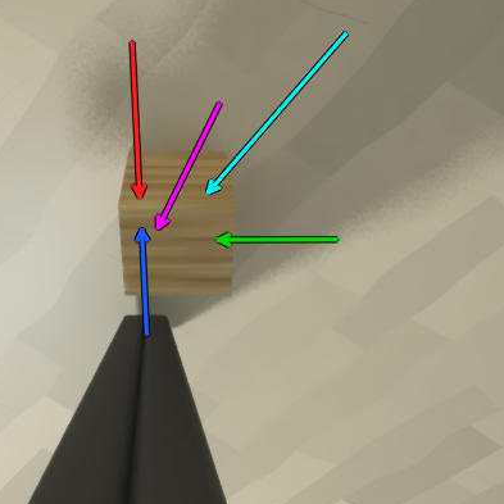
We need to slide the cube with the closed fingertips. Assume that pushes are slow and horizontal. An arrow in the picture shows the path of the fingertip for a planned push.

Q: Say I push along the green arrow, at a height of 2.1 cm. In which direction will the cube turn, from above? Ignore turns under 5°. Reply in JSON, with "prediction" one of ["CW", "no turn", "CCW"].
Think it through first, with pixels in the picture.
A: The push goes from (336, 239) to (218, 239).
In the picture, it goes mostly left.
The center of mass is at (177, 220). Projected to the push's height, it's at (177, 239).
The push's line passes through the center of mass.
Pushing left, through the center of mass, slides it with almost no turn.
Answer: {"prediction": "no turn"}
